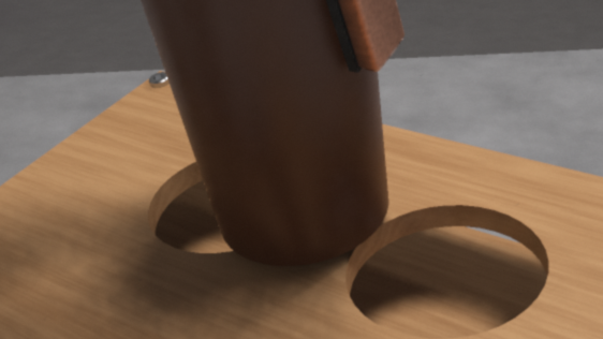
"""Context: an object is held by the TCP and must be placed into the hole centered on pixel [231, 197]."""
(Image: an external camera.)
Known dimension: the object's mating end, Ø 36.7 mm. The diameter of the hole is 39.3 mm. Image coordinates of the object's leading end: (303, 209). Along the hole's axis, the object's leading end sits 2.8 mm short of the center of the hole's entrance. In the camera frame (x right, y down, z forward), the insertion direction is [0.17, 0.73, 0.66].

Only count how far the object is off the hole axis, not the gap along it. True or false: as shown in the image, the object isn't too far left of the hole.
True
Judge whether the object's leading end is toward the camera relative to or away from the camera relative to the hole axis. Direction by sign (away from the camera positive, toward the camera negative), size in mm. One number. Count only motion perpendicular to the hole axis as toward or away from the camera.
-15.2
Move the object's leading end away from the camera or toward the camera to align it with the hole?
away
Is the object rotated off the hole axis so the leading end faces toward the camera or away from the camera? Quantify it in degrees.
0°
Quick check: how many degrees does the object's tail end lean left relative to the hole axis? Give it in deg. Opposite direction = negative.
0
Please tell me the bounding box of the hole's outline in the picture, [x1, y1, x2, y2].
[148, 147, 316, 253]
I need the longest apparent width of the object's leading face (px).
171 px
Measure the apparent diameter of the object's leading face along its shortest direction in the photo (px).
102 px
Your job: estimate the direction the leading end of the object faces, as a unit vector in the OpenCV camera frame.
[0.17, 0.73, 0.66]
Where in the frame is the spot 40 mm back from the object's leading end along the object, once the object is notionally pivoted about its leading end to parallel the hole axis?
(265, 38)
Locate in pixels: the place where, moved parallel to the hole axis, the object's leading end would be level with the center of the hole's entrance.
(305, 219)
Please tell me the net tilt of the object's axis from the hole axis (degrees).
1°
